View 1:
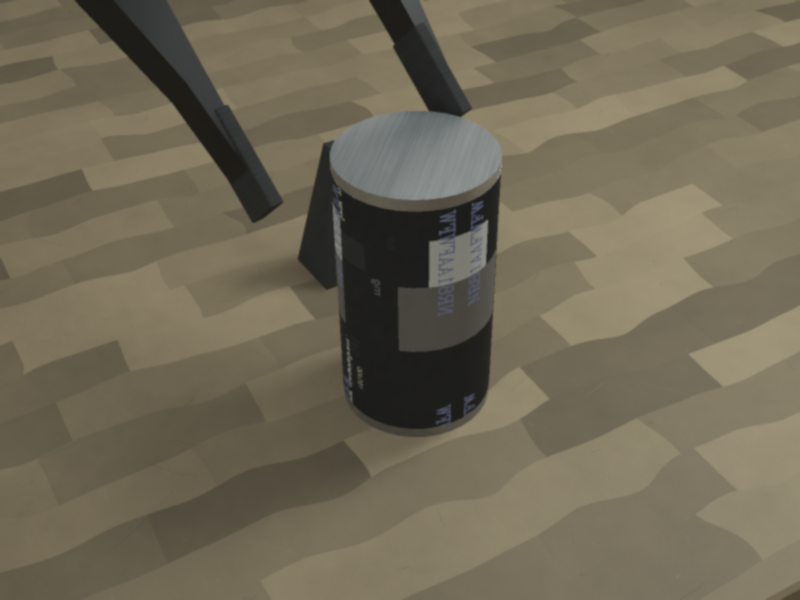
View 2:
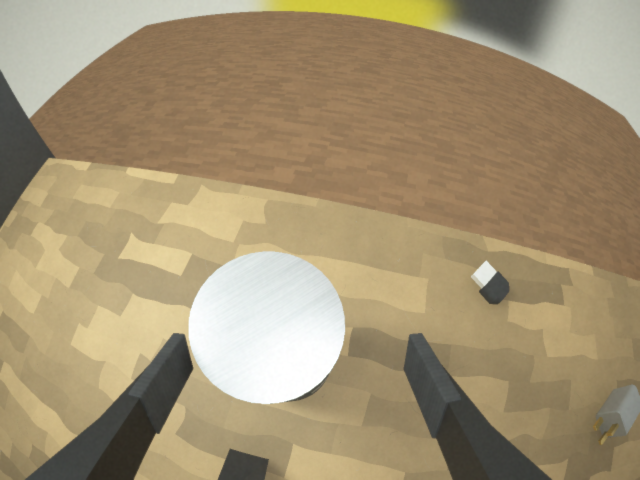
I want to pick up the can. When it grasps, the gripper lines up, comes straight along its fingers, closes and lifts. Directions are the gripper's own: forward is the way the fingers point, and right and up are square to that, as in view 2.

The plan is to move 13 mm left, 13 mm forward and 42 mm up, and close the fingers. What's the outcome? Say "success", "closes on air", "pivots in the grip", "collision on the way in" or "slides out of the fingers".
closes on air
